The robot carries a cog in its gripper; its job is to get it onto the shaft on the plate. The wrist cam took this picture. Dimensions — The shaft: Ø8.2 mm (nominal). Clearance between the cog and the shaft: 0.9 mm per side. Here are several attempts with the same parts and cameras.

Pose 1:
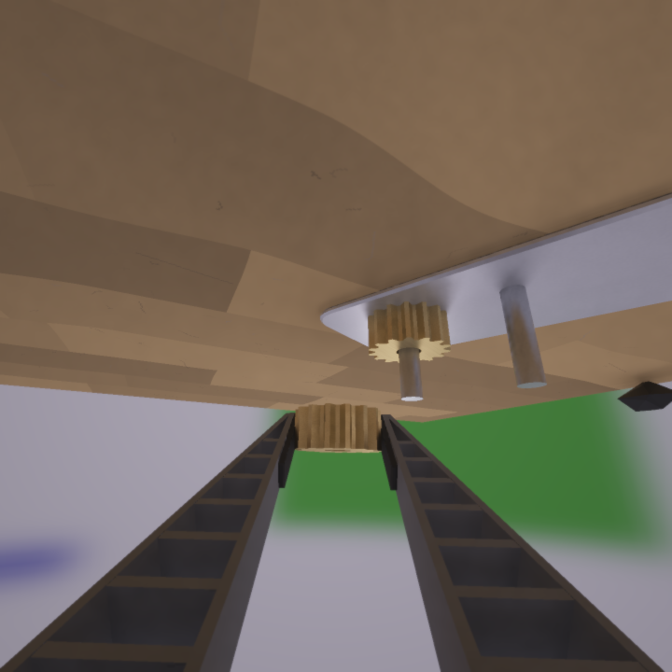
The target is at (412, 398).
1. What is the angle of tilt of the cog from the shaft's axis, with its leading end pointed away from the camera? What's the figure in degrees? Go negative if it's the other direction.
0.0
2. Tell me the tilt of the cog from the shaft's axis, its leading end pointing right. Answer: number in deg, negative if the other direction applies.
0.0
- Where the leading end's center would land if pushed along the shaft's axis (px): (338, 398)
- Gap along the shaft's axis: 4.6 mm

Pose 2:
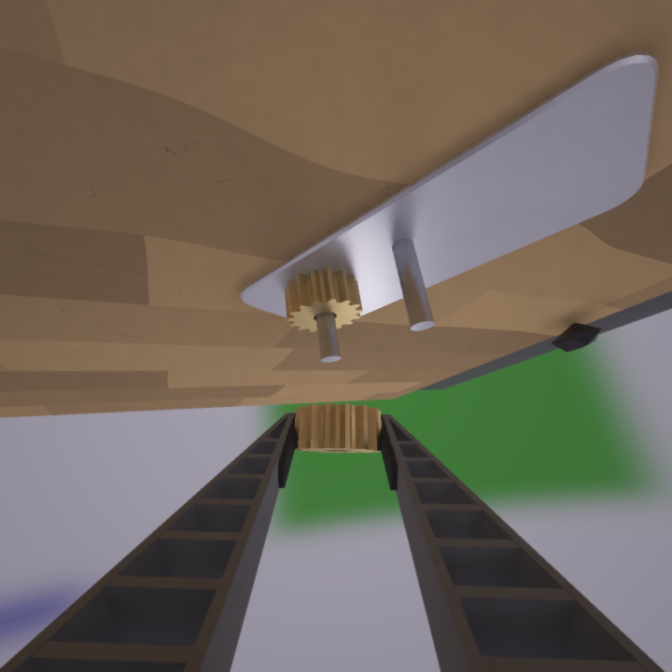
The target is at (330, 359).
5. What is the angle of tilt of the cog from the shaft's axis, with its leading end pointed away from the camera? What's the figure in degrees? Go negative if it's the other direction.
0.7
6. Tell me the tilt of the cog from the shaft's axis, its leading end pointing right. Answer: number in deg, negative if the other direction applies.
8.5
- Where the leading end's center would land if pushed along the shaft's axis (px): (330, 359)
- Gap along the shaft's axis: 20.9 mm

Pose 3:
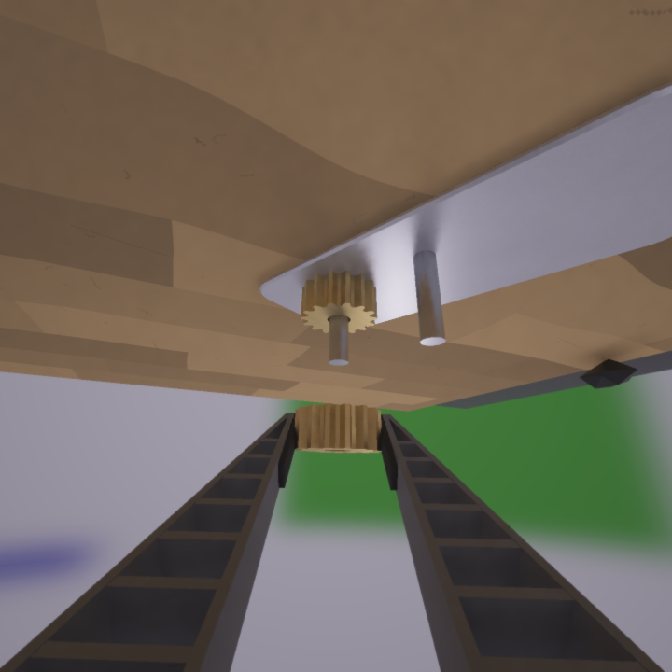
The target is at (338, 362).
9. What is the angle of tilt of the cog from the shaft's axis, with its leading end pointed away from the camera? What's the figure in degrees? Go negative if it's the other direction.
0.0
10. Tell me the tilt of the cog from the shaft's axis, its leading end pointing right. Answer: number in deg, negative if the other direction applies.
0.0
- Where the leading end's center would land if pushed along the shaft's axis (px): (338, 362)
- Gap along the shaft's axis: 19.3 mm

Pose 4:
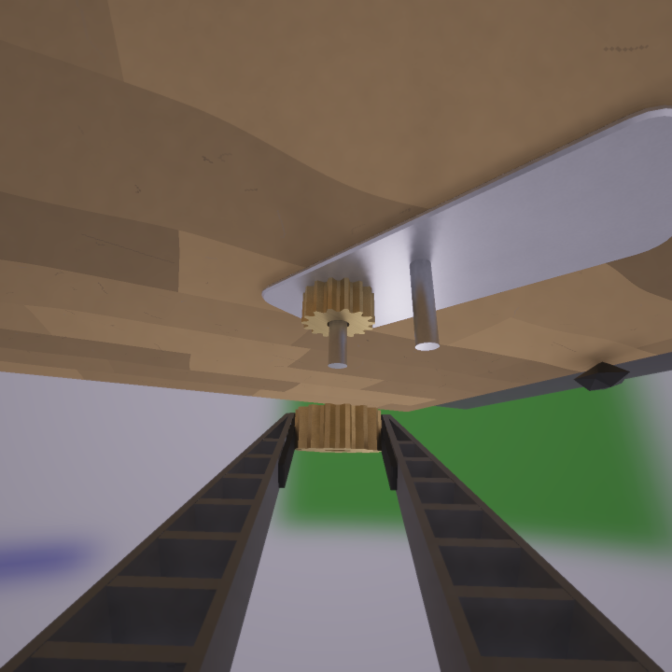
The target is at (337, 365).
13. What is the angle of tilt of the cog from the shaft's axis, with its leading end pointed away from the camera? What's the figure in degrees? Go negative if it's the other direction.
0.0
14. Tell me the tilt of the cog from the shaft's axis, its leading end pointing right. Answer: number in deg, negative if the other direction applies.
-0.2
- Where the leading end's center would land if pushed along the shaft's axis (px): (338, 361)
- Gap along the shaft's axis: 19.6 mm

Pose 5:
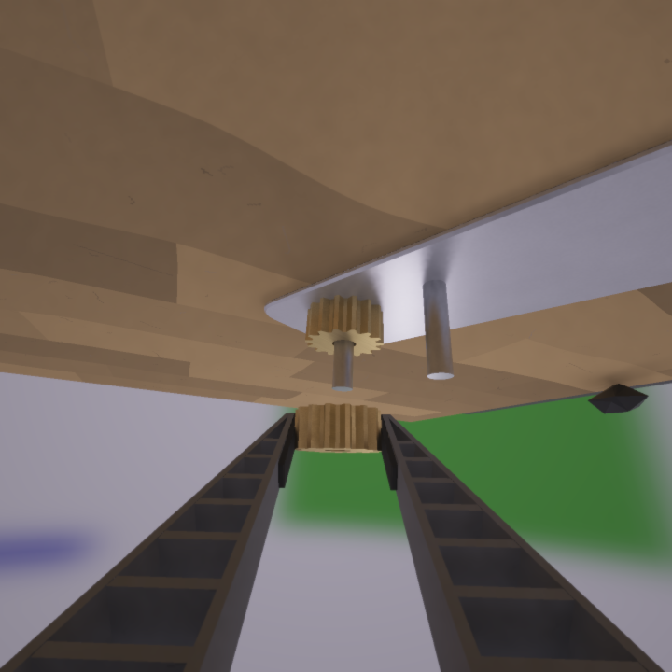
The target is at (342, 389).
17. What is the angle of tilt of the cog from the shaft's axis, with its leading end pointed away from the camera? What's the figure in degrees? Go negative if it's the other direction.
-0.1
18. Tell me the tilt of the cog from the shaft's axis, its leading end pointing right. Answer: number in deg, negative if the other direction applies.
-1.9
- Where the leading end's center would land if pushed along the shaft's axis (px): (339, 388)
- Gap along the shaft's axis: 8.7 mm

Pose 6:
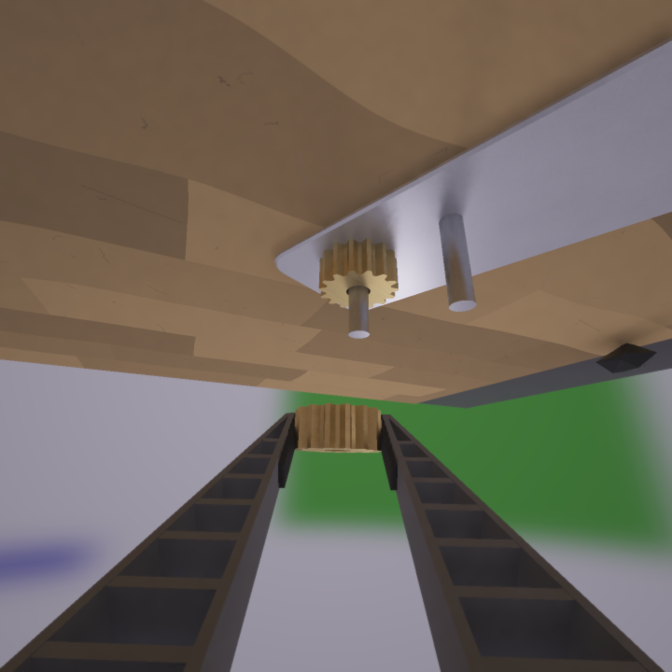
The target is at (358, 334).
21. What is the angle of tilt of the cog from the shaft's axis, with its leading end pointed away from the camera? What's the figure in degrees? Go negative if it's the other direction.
0.0
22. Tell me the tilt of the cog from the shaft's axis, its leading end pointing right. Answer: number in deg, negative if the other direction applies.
0.0
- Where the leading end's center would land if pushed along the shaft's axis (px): (338, 342)
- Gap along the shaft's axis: 28.0 mm

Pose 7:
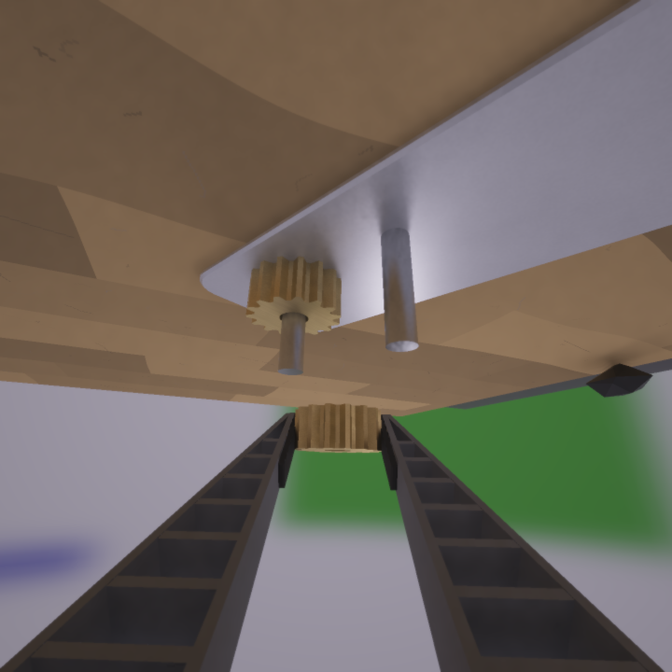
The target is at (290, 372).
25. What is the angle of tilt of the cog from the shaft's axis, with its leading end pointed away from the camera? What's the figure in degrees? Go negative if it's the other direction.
0.0
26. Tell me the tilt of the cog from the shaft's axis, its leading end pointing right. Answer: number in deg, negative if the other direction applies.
0.0
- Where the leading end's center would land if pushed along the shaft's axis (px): (338, 390)
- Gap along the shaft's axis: 8.1 mm

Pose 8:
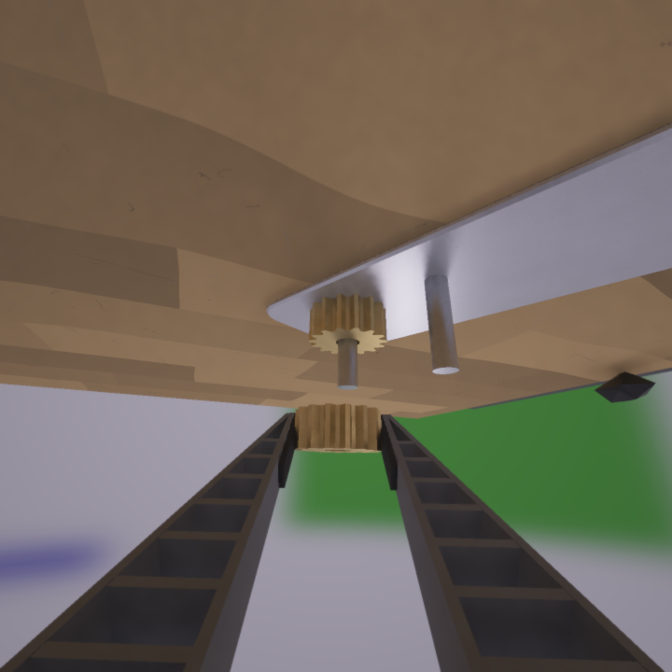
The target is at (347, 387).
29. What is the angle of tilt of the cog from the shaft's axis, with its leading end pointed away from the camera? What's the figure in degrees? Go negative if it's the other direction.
0.0
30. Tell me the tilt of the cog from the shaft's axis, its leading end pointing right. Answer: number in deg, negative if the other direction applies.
0.0
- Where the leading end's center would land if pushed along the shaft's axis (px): (338, 387)
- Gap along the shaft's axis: 9.3 mm
